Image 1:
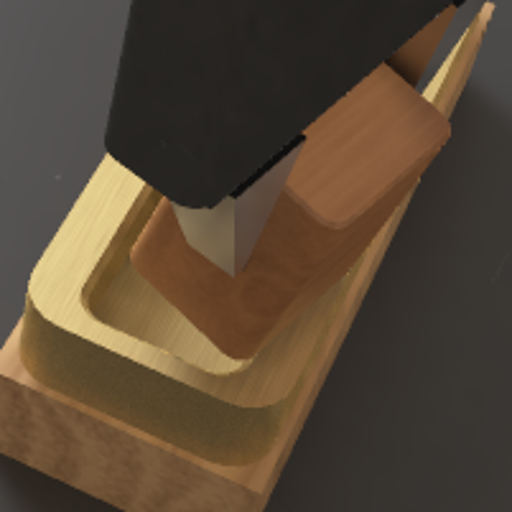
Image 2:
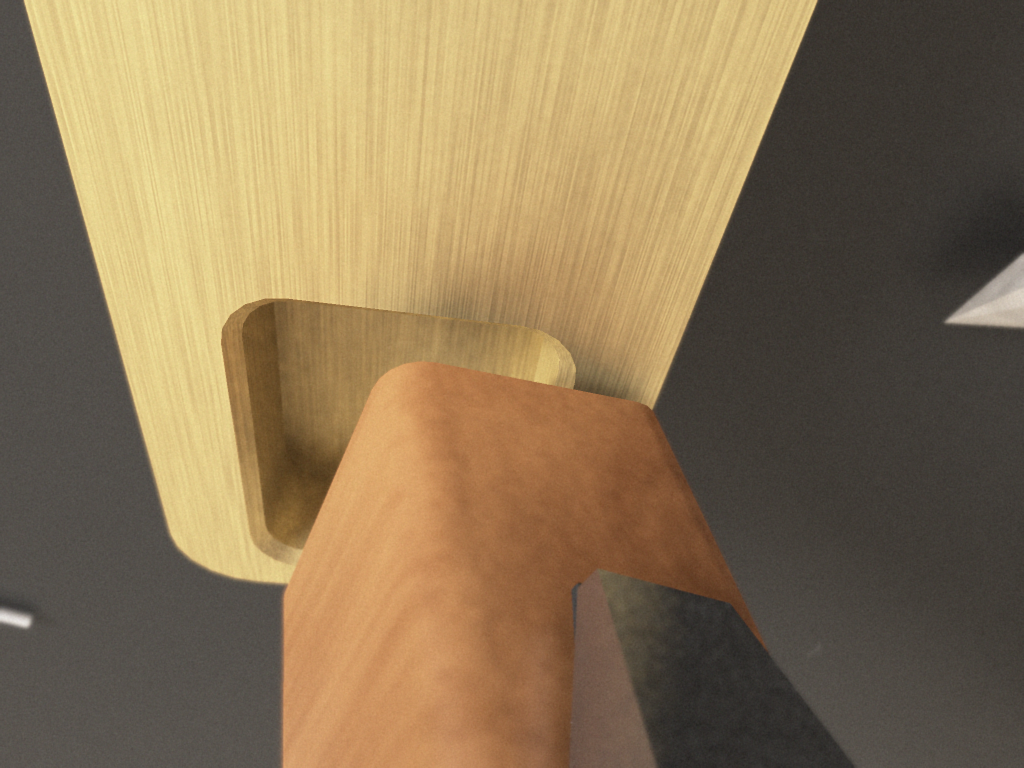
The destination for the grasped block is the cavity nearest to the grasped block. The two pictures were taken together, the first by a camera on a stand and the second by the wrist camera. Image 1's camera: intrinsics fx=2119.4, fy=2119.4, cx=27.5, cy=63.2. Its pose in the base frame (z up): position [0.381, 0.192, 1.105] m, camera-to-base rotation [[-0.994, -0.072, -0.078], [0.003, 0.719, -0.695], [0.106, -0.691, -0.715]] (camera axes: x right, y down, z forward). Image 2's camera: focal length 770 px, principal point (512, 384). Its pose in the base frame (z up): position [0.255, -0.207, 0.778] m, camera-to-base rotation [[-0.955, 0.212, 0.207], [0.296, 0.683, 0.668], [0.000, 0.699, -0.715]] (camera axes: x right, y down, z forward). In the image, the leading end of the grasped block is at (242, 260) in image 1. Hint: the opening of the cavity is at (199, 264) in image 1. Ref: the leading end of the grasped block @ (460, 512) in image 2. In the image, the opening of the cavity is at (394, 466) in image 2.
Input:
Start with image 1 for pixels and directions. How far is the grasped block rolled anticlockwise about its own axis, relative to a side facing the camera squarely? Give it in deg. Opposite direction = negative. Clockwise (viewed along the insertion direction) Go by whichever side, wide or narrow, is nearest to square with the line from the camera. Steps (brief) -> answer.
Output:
Across its leading end, its midline runs from (187, 209) to (297, 312)
Square to the camera, that would run from (179, 217) to (305, 303)
So it's rolled about 12° clockwise
Final answer: -12
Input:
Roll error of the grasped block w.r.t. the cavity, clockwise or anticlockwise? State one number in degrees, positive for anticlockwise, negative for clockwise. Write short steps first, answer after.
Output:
Across its leading end, its midline runs from (187, 209) to (297, 312)
Matched to the cavity, that would run from (177, 221) to (307, 299)
So it's rolled about 16° clockwise
Final answer: -16
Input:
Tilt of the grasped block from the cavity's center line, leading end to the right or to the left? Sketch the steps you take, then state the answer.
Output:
Leading end at (242, 260)
50 mm back along its center line: (326, 135)
If it were straight, that would be at (282, 120)
The difference has a component of 46.9 px to the right
At about 4.53 px/mm, that's 46.9 / 4.53 = 10.4 mm
Its tail end leans asin(10.4 / 50) = 12° that way, so its leading end points to the left
Final answer: left
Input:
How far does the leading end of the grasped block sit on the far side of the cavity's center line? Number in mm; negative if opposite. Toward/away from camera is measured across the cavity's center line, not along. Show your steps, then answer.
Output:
Image 1: leading end at (242, 260), cavity at (199, 264)
Image 2: leading end at (460, 512), cavity at (394, 466)
Let g be the gap along the axis, d the offset away from image 1's camera, and s the offset to the right in image 1
s ≈ 9.6 mm
In image 1 it looks 3.6 mm out along the axis: 0.64 g + 0.77 d - 0.01 s = 3.6
In image 2 it looks 5.1 mm out along the axis: 0.78 g - 0.61 d - 0.14 s = 5.1
Solving: g = 7.3 mm, d = -1.3 mm
Final answer: -1.3
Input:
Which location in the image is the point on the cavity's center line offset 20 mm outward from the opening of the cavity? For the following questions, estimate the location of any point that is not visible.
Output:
(213, 211)
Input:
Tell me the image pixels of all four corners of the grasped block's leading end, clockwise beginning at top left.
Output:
(125, 258), (246, 163), (354, 262), (237, 366)
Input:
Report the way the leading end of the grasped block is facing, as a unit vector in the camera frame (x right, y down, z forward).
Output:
[-0.30, 0.62, 0.72]
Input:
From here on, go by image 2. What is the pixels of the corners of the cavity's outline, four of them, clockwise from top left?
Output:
(232, 305), (569, 344), (506, 577), (265, 557)
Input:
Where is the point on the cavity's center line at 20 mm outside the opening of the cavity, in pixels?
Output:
(377, 591)
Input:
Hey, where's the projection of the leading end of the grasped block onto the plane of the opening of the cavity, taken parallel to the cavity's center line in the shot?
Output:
(462, 470)
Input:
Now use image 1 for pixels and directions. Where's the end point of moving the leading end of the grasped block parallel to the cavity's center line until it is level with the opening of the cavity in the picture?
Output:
(237, 279)
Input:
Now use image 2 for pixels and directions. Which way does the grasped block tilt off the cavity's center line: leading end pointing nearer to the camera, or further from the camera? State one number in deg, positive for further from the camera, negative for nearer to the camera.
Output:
2
